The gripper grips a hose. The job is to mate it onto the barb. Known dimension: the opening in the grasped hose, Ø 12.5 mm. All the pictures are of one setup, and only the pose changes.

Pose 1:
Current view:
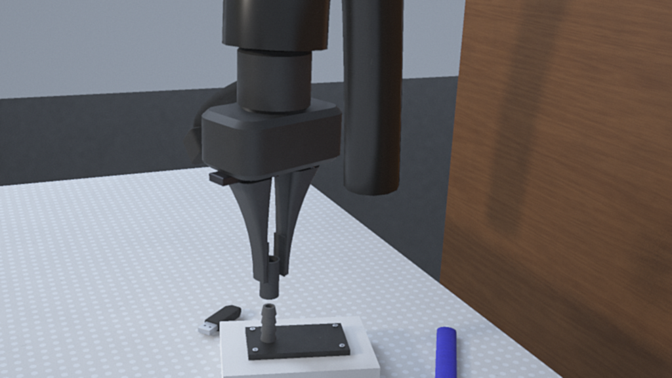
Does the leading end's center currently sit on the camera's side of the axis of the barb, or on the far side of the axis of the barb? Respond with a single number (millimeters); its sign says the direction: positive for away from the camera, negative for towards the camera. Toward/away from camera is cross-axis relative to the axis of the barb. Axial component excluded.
0.0
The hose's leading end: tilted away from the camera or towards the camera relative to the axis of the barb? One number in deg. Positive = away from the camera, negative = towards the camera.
0
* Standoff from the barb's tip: 8.7 mm

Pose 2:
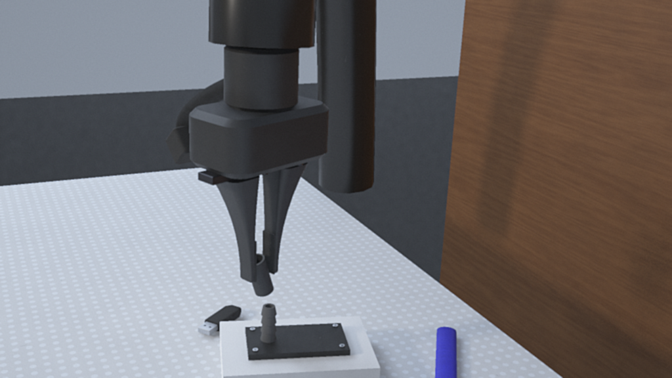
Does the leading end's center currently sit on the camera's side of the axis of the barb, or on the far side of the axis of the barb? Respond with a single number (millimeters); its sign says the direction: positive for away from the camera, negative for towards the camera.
+4.3
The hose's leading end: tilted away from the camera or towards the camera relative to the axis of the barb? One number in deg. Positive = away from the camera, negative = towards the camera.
+13
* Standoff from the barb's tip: 10.7 mm

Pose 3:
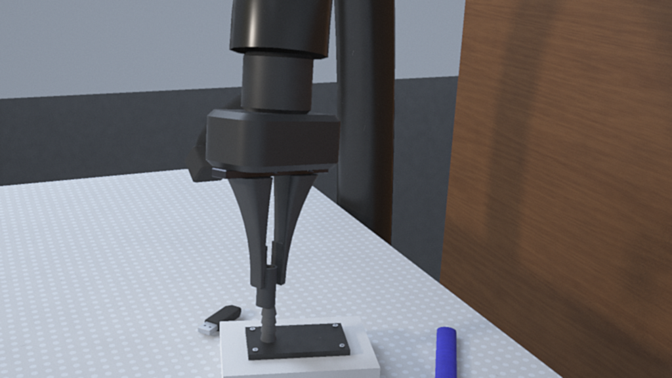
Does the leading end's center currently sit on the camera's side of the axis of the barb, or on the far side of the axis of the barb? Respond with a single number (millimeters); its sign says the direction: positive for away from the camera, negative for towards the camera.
-2.0
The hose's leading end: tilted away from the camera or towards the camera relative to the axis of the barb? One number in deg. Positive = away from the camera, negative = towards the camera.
-11
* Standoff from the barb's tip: 1.5 mm

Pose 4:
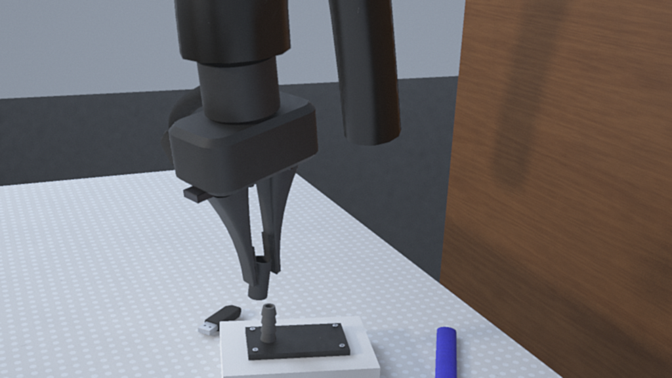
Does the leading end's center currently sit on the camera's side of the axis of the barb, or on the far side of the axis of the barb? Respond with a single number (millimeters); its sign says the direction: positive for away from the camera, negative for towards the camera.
-6.2
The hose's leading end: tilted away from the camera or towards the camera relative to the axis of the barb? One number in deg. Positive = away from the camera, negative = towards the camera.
+1
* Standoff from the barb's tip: 11.5 mm

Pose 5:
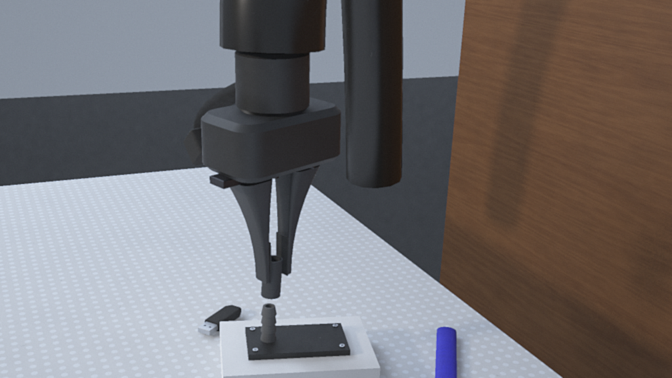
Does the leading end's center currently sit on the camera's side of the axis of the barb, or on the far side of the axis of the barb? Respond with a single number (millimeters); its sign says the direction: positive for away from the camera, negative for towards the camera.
+2.9
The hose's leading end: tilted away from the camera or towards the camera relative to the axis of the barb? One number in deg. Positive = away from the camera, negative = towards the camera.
-2
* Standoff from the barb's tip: 7.5 mm

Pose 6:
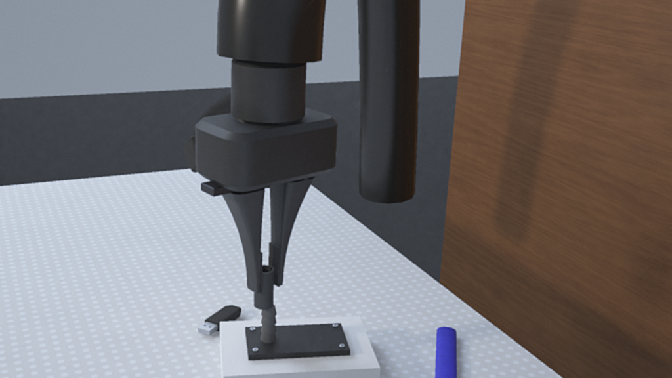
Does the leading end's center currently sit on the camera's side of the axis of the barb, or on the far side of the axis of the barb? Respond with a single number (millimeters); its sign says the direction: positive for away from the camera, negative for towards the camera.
-2.3
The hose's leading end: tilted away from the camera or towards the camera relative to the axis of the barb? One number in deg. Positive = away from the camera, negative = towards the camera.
0
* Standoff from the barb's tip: 1.7 mm

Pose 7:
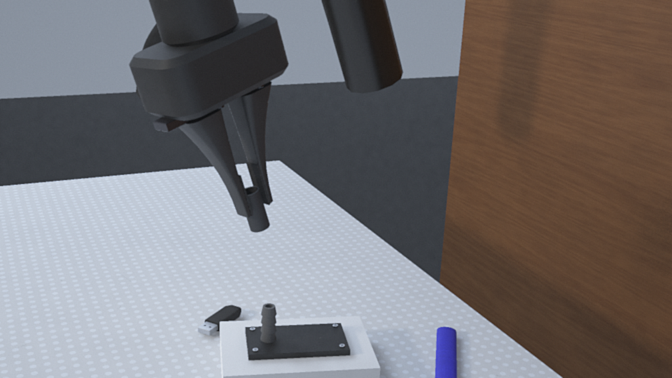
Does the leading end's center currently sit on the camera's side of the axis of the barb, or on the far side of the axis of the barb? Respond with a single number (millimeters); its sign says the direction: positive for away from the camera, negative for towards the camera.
-5.5
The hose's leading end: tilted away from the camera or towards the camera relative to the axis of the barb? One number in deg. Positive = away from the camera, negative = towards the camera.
+6
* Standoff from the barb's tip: 65.9 mm

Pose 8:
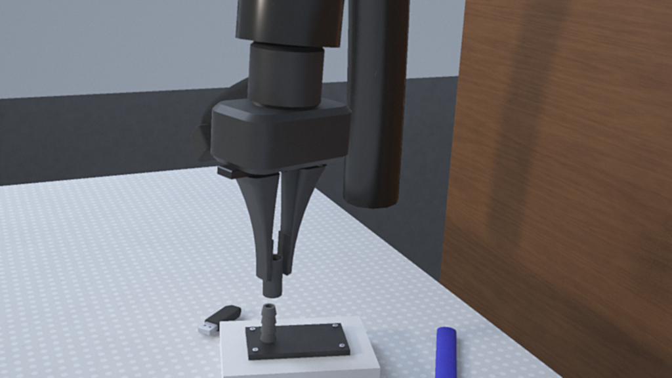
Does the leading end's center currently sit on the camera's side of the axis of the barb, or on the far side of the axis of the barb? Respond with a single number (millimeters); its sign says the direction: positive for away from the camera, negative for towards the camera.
-2.6
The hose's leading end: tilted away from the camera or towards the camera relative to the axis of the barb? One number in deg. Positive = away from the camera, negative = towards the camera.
0
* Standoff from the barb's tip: 11.1 mm
